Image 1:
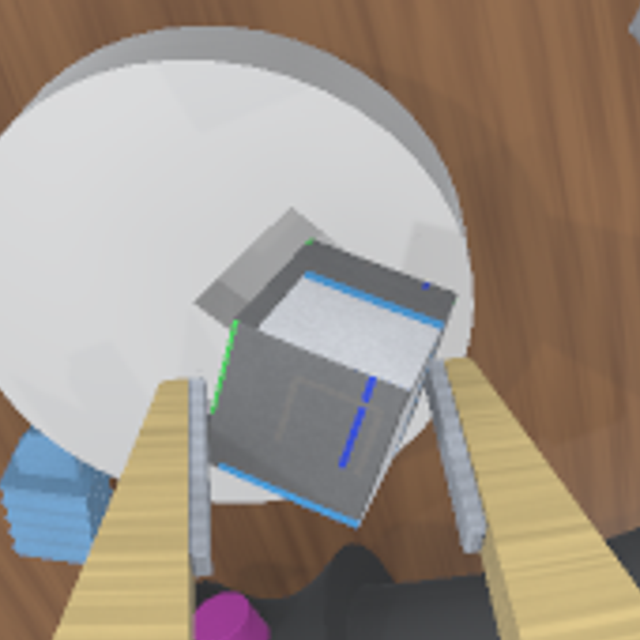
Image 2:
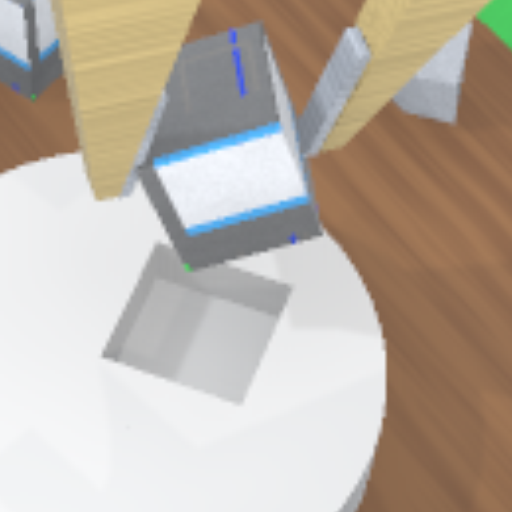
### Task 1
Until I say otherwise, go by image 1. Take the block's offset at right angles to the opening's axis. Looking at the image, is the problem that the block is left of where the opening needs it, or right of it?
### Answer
It's right of it.
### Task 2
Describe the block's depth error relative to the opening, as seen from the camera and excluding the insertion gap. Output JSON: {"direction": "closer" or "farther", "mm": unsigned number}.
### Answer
{"direction": "closer", "mm": 7.9}
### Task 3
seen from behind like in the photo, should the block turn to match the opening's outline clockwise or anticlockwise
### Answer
clockwise
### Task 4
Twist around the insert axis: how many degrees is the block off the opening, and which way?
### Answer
28°, counterclockwise
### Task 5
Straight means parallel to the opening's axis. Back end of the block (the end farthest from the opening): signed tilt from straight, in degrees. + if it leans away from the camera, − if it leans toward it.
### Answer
-6°
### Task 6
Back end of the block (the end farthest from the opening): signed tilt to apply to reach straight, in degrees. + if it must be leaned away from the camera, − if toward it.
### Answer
6°
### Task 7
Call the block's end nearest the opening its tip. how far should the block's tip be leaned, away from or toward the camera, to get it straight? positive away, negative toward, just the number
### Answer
-6°
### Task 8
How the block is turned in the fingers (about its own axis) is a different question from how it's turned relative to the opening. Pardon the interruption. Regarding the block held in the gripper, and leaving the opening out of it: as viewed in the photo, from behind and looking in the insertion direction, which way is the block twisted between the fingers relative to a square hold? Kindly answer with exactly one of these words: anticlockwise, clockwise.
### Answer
clockwise
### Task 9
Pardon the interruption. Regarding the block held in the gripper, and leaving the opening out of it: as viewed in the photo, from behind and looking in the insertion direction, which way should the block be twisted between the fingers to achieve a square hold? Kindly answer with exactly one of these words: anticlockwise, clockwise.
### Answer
anticlockwise
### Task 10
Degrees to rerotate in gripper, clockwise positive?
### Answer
-17°
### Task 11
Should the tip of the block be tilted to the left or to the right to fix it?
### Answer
The tip should be tilted to the left.
